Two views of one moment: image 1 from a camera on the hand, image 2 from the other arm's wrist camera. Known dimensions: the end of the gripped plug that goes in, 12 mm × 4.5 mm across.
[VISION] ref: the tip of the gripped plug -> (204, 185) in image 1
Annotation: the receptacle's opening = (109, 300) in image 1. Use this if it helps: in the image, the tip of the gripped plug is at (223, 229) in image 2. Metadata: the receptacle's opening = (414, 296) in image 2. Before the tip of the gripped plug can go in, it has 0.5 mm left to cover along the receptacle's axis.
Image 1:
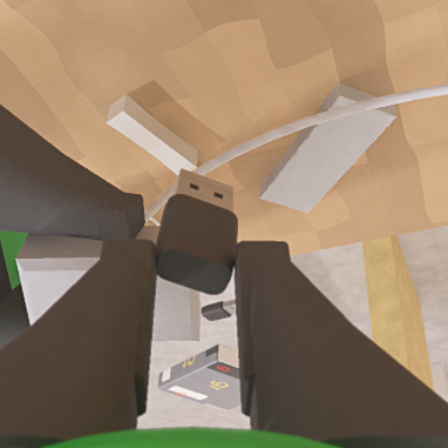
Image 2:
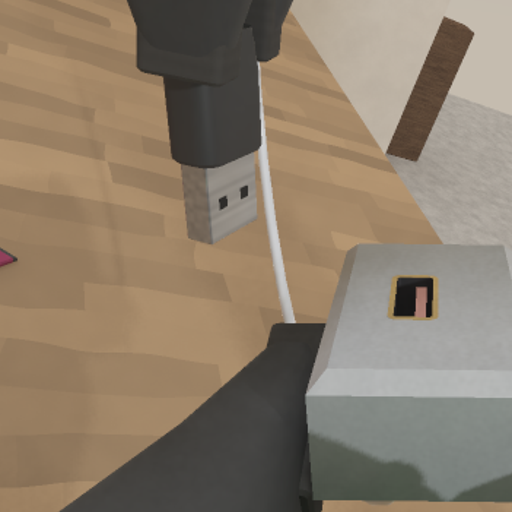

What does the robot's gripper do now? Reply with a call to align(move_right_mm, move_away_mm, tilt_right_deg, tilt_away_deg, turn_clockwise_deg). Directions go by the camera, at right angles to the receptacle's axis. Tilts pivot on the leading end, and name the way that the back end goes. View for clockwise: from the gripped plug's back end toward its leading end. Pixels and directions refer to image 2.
align(25.8, -28.1, -3, 4, -22)
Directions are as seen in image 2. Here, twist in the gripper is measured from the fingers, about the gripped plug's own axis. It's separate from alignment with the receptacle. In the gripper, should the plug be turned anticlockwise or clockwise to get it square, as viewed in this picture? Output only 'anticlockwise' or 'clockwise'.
anticlockwise
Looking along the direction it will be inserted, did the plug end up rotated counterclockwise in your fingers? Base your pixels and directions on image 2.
No
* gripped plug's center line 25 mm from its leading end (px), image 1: (195, 257)
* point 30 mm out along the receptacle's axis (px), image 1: (88, 394)
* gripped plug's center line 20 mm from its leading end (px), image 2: (214, 98)
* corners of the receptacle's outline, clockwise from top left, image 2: (397, 277), (433, 277), (432, 317), (393, 317)
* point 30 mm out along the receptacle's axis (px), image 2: (414, 48)
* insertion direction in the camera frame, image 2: [-0.01, 0.89, 0.45]
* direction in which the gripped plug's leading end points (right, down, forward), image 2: [-0.07, 0.86, 0.51]
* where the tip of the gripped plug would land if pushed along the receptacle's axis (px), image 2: (224, 232)
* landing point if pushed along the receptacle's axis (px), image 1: (204, 184)
